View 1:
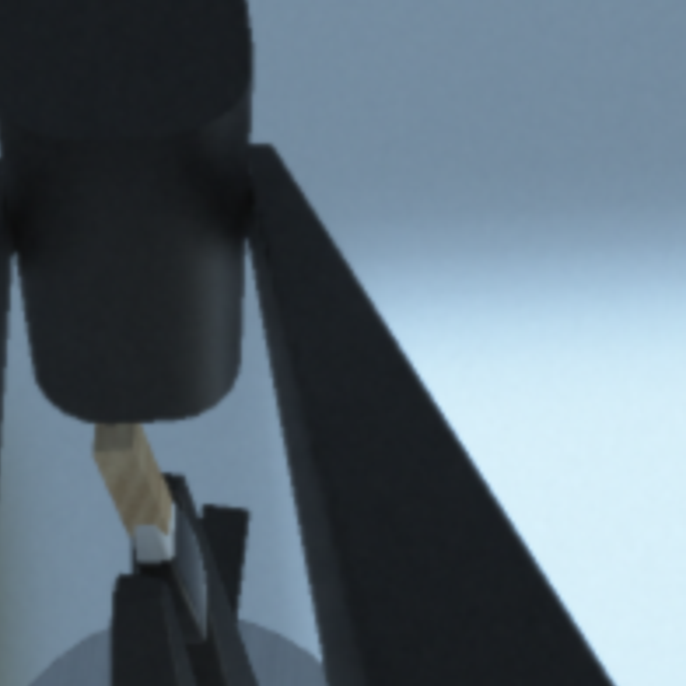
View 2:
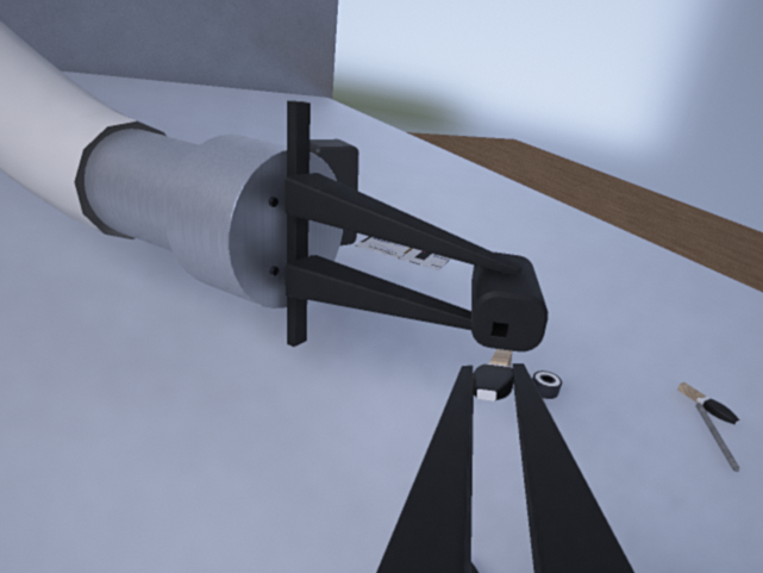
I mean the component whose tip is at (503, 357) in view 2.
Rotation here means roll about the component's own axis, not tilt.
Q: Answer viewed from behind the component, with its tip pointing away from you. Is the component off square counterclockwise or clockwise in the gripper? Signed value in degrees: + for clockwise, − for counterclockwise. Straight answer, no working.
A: 8
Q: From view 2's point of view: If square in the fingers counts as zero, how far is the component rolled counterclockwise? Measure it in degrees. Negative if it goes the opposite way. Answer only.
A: -8
